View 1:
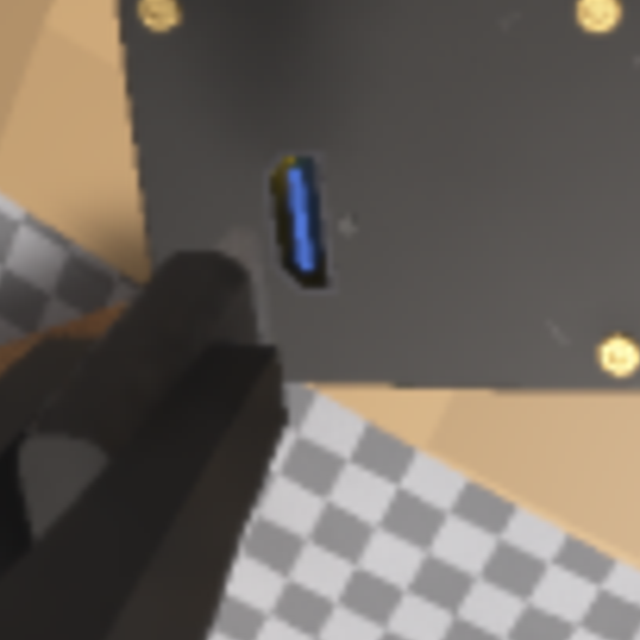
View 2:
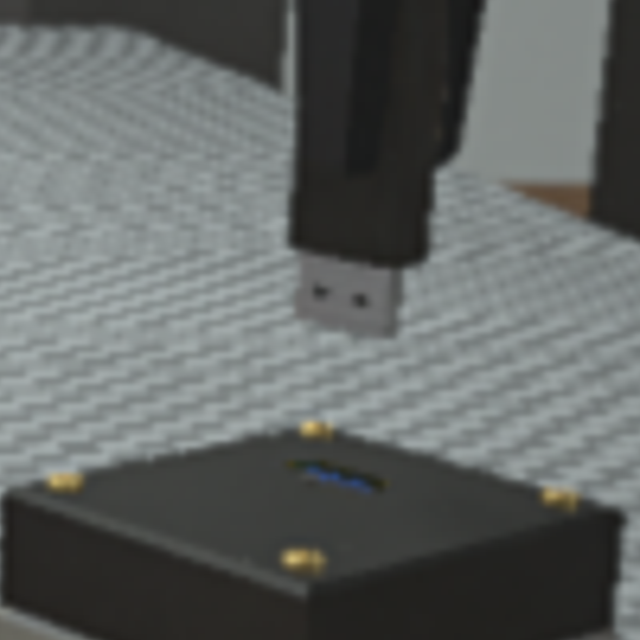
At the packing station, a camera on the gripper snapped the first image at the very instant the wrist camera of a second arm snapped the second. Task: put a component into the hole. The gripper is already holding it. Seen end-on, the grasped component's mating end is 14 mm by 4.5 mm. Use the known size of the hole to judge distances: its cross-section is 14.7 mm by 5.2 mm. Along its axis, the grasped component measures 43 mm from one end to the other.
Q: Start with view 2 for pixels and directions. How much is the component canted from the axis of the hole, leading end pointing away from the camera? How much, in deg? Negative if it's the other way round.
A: 0
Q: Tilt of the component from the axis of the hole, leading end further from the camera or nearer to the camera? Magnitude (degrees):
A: 0°
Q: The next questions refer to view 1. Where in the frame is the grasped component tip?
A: [245, 296]
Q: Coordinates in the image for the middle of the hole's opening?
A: [298, 222]
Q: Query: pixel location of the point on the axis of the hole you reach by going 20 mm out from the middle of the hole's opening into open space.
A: [239, 303]
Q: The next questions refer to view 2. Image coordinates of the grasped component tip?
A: [350, 328]
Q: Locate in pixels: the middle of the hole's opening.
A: [338, 473]
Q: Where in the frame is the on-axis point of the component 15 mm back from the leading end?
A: [360, 206]
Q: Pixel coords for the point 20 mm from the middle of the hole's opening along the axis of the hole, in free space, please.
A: [351, 315]
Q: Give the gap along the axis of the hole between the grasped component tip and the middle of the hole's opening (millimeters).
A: 18 mm
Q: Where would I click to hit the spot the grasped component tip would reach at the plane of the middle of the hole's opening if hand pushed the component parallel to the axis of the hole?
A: [338, 473]
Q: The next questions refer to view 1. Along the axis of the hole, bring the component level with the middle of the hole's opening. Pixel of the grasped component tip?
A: [298, 222]
